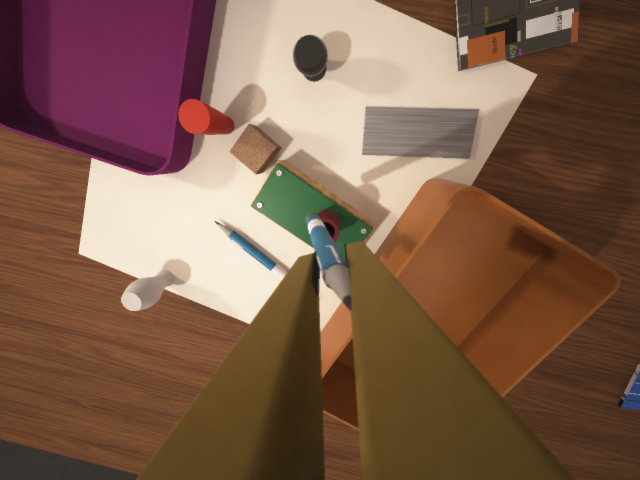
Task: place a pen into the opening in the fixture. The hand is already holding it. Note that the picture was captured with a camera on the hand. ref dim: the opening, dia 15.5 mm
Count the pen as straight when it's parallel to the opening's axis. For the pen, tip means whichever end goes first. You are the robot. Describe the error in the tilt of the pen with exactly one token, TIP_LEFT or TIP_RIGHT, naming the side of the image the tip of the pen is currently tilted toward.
TIP_LEFT

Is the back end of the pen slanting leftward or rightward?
It slants rightward.

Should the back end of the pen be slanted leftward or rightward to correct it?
It should be slanted leftward.

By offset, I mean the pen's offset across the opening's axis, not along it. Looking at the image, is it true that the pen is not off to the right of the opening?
Yes

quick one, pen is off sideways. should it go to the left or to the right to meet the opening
to the right

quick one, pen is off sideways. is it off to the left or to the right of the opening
to the left

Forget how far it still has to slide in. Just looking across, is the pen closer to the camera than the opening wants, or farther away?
closer

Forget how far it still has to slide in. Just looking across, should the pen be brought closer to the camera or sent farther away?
farther away

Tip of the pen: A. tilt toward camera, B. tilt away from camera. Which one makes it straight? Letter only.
A

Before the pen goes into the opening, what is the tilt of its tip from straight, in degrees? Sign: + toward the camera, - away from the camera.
-7°
